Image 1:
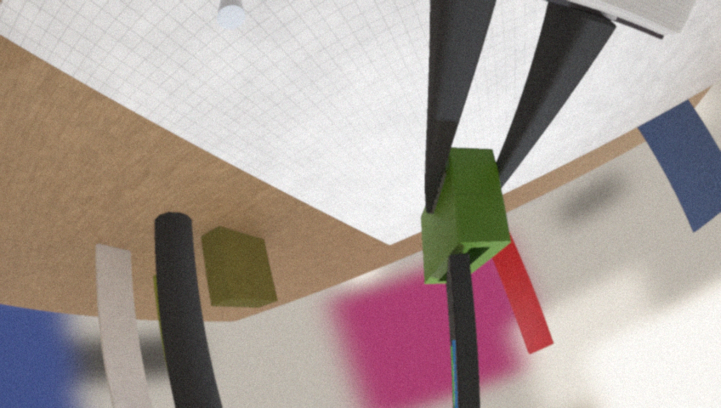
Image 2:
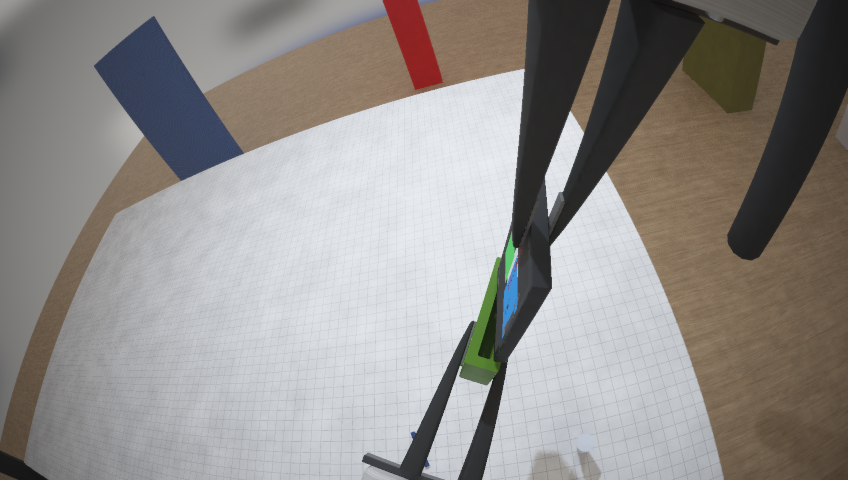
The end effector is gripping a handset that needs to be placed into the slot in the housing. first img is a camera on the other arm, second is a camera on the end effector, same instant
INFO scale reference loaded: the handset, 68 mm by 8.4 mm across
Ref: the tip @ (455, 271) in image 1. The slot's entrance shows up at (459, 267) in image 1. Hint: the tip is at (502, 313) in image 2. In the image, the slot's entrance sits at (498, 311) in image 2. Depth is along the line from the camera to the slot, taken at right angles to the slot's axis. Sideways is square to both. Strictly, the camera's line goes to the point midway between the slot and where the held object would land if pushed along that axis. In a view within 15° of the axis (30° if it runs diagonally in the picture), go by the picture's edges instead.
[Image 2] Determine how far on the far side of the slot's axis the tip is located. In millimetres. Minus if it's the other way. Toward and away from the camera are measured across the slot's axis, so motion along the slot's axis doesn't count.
-1.4
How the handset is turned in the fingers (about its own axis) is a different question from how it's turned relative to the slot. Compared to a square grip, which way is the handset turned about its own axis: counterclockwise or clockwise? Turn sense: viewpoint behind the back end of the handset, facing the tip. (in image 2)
clockwise
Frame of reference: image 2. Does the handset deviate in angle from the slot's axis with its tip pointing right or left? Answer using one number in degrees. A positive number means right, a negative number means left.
+1
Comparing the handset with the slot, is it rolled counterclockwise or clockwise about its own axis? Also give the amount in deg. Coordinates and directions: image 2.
12 degrees counterclockwise
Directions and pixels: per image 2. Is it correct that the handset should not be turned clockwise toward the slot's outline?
No
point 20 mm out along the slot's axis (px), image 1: (462, 306)
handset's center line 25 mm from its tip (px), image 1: (459, 320)
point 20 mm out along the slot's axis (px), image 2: (503, 299)
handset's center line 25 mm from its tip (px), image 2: (508, 298)
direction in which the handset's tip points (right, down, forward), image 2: [0.01, 0.54, 0.84]
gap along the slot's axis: 2.4 mm
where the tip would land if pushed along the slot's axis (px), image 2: (501, 314)
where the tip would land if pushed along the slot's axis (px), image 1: (454, 266)
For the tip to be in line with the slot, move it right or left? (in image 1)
right
